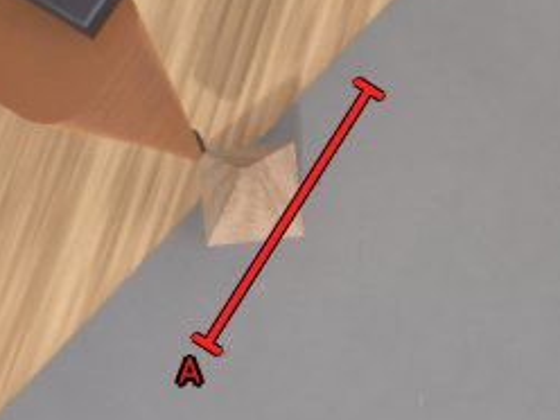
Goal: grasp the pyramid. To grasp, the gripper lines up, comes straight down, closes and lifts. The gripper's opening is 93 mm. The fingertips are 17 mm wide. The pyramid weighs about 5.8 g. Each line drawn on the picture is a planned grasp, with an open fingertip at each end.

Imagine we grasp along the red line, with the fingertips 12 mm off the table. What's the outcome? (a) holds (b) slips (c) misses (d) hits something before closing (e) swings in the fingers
b
